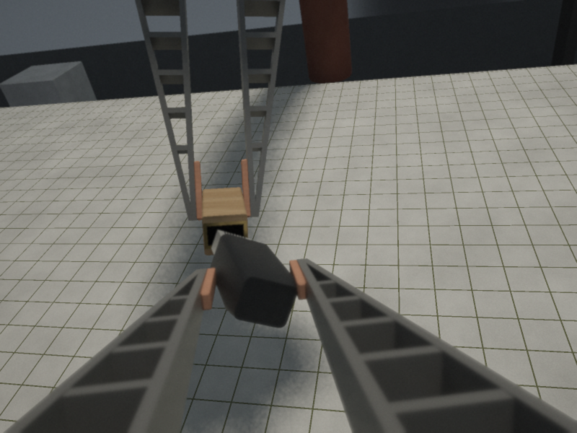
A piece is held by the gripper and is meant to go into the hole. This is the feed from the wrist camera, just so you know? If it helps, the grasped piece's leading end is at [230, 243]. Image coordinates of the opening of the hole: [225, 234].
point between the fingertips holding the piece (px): [253, 271]
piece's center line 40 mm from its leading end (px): [258, 290]
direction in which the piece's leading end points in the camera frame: [-0.29, -0.24, 0.93]
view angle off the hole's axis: 25°
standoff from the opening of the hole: 2.9 mm
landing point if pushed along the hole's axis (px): [230, 239]
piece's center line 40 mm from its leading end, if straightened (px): [239, 312]

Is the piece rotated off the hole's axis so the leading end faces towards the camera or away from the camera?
away

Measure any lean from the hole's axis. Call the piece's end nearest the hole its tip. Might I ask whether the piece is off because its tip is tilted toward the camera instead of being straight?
No

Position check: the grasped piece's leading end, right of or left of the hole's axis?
right

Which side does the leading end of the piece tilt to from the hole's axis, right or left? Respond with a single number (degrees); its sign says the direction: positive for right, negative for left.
-8

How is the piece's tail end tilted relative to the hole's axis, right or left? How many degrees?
right, 8°

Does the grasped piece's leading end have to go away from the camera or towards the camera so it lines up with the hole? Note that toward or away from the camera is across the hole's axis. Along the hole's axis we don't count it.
towards

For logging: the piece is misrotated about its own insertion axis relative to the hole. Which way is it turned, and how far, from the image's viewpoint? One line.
clockwise 23 degrees
